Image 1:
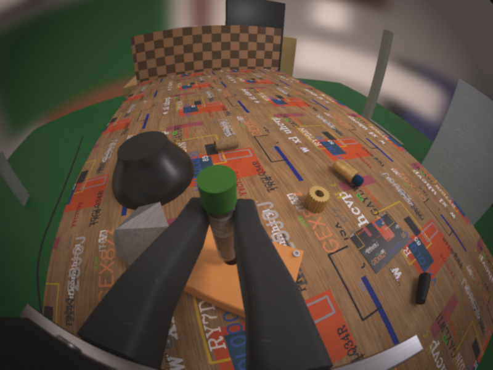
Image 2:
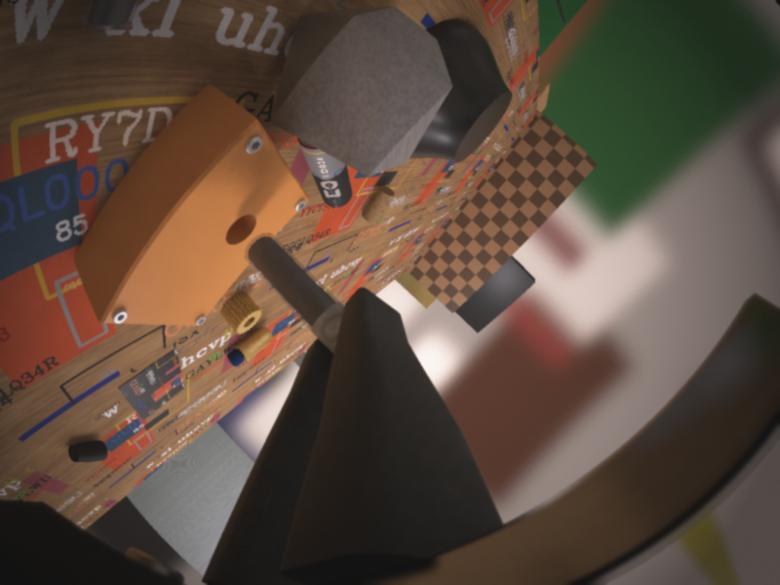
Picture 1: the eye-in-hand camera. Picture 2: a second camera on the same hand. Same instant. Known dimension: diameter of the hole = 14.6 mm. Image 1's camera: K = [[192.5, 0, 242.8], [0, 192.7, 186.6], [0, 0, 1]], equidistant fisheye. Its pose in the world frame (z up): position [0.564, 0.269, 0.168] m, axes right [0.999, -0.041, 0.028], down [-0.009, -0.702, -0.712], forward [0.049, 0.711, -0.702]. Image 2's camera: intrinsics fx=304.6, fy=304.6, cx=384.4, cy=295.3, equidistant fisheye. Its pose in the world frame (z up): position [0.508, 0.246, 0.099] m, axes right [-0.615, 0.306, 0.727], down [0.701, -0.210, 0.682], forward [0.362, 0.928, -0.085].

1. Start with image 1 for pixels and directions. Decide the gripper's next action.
Tilt the held component's tail end 3° farther from the camera, pivoting on its tip. Shift the held component 2.6 mm right and 2.9 mm farther from the camera. Then slide it straight in.
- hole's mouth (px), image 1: (231, 256)
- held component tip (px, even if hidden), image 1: (227, 253)
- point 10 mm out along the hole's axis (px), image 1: (230, 250)
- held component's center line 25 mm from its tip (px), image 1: (224, 236)
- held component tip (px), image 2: (258, 246)
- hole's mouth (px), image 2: (241, 229)
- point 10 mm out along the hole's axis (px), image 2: (256, 246)
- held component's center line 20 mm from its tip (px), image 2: (293, 283)
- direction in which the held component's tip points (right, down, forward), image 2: [-0.73, -0.67, 0.14]
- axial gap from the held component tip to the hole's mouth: 12.5 mm
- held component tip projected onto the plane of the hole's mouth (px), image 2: (238, 225)
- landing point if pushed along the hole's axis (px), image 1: (228, 260)
